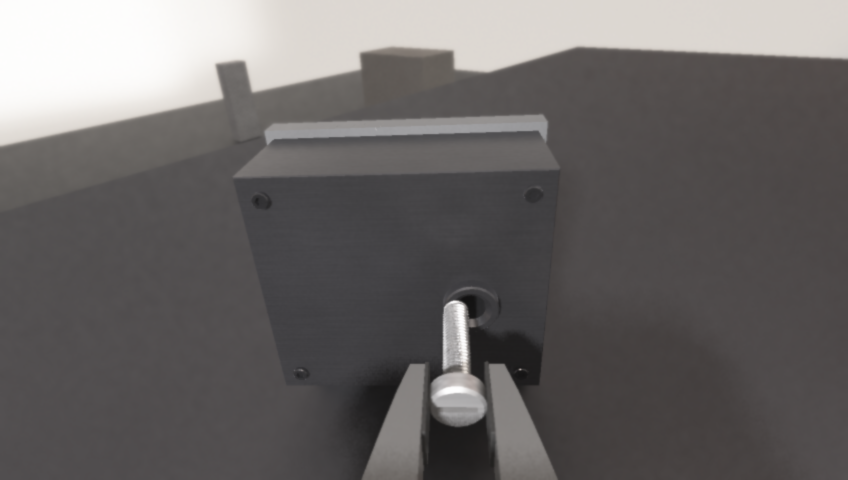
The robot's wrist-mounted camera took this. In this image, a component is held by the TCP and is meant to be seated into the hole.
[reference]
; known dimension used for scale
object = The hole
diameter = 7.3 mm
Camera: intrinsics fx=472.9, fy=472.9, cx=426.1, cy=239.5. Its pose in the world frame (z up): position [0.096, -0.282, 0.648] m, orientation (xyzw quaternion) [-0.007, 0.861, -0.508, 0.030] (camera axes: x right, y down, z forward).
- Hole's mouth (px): x=471, y=310
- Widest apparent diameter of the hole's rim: 30 px
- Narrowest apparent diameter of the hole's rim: 24 px

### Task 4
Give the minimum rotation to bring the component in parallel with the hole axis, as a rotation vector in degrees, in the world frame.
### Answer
[4, 0, 0]
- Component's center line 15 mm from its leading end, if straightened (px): x=456, y=352
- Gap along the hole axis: 0.3 mm
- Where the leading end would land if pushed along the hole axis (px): x=455, y=308
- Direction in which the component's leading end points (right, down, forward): [0.04, -0.54, 0.84]

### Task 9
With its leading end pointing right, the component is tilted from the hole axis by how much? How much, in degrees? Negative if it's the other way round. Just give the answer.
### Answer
0
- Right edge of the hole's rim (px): x=486, y=310

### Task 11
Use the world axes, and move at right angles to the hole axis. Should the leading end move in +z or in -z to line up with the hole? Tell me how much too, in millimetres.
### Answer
0.7 mm -z

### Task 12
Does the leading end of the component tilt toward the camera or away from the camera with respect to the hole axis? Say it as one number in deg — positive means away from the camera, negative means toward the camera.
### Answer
-4
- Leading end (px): x=455, y=309

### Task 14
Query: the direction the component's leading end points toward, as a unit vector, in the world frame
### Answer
[0.00, -1.00, 0.07]
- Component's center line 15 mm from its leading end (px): x=456, y=355

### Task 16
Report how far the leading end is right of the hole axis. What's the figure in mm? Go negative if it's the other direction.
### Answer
-3.8

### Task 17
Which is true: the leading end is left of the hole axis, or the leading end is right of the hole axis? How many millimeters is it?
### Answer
3.8 mm left

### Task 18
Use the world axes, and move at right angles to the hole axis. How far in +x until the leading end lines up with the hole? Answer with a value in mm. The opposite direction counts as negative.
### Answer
-3.8
